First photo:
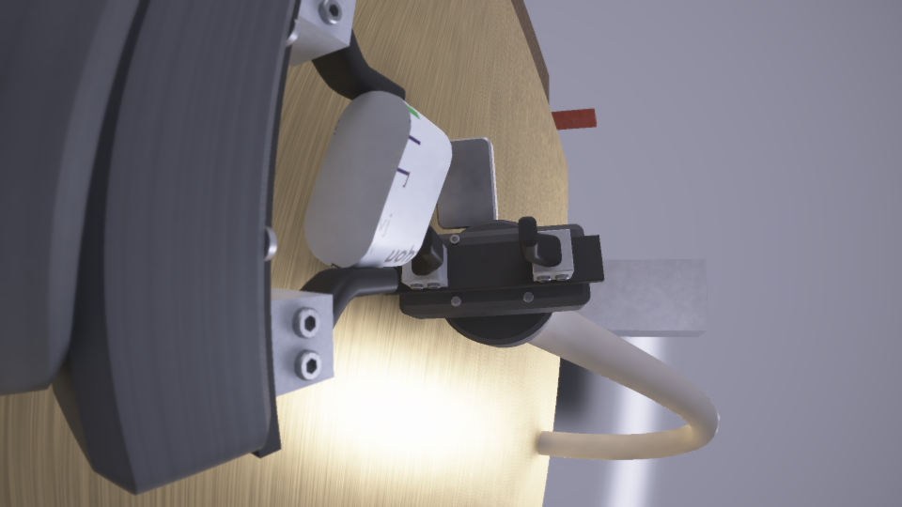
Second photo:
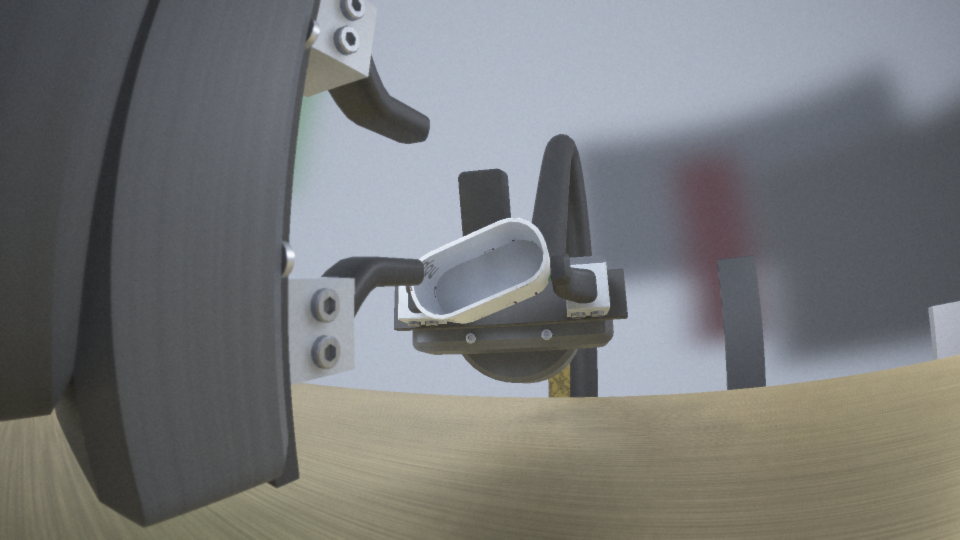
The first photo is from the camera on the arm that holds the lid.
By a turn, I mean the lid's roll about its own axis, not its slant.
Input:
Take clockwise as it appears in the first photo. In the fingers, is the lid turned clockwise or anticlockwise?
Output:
Clockwise

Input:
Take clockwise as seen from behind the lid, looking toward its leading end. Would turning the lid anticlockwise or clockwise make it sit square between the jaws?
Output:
Anticlockwise
